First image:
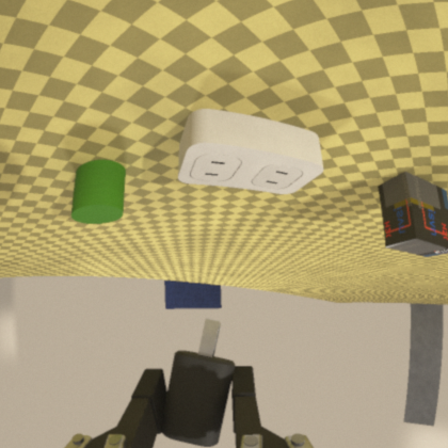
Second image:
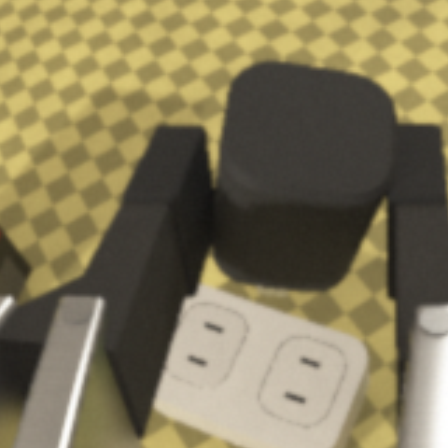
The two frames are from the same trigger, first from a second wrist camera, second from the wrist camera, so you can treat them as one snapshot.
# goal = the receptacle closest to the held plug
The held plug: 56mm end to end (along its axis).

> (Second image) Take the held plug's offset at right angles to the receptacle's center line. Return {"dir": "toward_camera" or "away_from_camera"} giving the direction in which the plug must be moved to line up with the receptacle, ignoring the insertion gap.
{"dir": "away_from_camera"}
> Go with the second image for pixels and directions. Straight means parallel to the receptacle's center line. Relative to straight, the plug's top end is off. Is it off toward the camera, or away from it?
toward
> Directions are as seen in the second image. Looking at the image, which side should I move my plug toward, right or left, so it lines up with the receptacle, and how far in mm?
Left, 1 mm
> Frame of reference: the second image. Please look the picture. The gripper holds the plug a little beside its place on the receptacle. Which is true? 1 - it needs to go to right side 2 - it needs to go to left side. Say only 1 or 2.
2
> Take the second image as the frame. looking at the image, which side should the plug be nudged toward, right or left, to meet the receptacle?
left
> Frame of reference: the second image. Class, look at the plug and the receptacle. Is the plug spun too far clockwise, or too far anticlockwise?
anticlockwise
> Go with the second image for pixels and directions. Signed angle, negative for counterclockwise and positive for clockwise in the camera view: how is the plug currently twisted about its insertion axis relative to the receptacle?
-19°
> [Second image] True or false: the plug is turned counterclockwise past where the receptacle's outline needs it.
True
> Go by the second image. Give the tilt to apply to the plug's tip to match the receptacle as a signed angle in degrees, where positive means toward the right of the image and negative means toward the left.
+12°
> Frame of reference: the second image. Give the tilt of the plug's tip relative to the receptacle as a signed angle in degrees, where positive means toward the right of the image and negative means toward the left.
-12°
